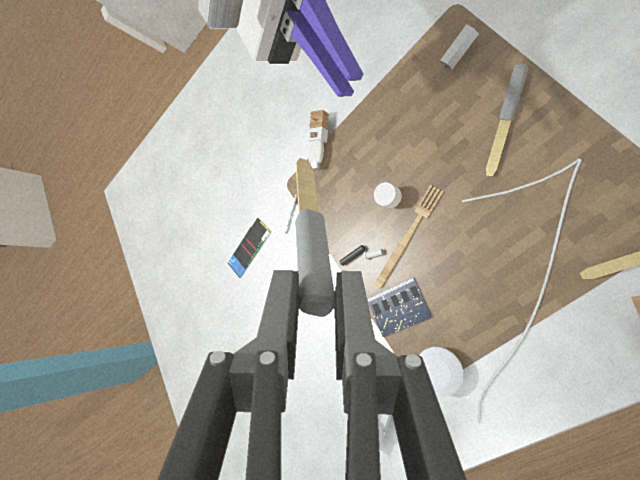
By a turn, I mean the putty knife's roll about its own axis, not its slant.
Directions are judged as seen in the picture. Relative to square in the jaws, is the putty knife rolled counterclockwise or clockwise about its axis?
Clockwise
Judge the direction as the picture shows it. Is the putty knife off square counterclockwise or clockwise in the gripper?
Clockwise
